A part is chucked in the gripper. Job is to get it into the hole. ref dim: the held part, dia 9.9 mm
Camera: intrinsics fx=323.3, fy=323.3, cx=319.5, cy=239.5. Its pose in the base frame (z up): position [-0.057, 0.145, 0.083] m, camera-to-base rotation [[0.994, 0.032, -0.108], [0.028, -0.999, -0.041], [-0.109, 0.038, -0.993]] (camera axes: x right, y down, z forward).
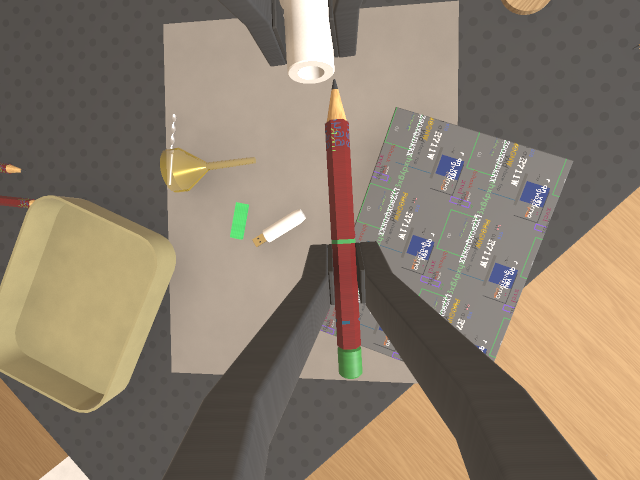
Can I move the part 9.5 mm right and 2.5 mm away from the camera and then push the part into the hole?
Not yet. That move goes the wrong way. Shift the part 9.5 mm left and 2.5 mm away from the camera. Then push it straight in.
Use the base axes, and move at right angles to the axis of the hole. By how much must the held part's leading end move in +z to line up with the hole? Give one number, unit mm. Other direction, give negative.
-1.8
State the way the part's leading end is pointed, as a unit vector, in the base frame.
[-0.09, 1.00, -0.01]
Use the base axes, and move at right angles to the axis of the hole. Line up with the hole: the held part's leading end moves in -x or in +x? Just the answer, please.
-x
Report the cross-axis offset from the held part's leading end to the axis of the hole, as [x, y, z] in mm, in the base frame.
[-9.6, -0.9, -1.8]
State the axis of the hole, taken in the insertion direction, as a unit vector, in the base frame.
[-0.09, 1.00, -0.01]
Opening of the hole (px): (311, 73)
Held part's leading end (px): (334, 79)
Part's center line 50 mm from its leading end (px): (341, 201)
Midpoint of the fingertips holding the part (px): (344, 258)
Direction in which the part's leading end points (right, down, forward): [-0.06, -1.00, -0.02]
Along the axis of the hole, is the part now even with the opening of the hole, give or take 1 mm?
No
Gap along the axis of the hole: 4.7 mm
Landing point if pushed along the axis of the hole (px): (333, 68)
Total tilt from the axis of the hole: 0 deg
